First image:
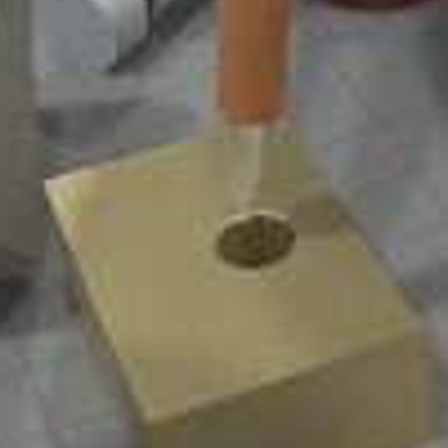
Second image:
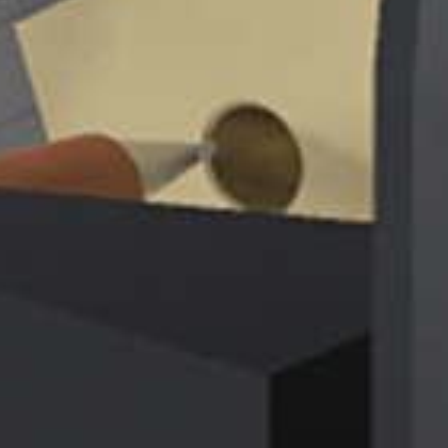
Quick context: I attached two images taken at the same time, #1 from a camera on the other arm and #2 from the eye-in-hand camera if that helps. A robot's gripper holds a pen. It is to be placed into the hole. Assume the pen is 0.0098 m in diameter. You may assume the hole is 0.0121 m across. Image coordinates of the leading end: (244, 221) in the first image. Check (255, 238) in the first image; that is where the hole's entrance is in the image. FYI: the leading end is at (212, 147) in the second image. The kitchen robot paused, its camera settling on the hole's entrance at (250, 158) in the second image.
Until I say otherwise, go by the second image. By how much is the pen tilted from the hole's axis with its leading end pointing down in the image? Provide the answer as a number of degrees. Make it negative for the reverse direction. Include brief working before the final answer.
Leading end at (212, 147)
20 mm back along its center line: (104, 177)
If it were straight, that would be at (88, 143)
The difference has a component of 33.7 px down in the image
At about 9.56 px/mm, that's 33.7 / 9.56 = 3.5 mm
Its back end leans asin(3.5 / 20) = 10° that way, so its leading end points up in the image
So: -10

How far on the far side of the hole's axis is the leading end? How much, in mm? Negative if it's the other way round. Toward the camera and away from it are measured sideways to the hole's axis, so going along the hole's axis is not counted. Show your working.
The second image: leading end at (212, 147), hole at (250, 158)
The first image: leading end at (244, 221), hole at (255, 238)
Let g be the gap along the axis, d the offset away from the second image's camera, and s the offset downward in the second image
s ≈ -1.1 mm
In the second image it looks 3.8 mm out along the axis: 0.6 g + 0.8 d = 3.8
In the first image it looks 2.8 mm out along the axis: 0.76 g - 0.65 d - 0.03 s = 2.8
Solving: g = 4.7 mm, d = 1.2 mm
So: 1.2

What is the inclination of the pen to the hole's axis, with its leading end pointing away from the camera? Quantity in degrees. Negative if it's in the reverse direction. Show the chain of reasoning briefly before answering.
Leading end at (212, 147)
20 mm back along its center line: (104, 177)
If it were straight, that would be at (88, 143)
The difference has a component of 9.6 px toward the camera
At about 7.25 px/mm, that's 9.6 / 7.25 = 1.3 mm
Its back end leans asin(1.3 / 20) = 4° that way, so its leading end points away from the camera
So: 4
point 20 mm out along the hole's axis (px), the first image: (237, 134)
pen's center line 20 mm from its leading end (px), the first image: (250, 107)
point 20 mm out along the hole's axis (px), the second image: (128, 155)
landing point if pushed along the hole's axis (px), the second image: (239, 148)
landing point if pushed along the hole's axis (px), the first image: (248, 245)

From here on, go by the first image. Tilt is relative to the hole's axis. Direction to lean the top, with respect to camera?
Toward the camera.

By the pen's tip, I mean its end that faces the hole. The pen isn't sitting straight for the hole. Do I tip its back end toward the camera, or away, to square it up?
Toward
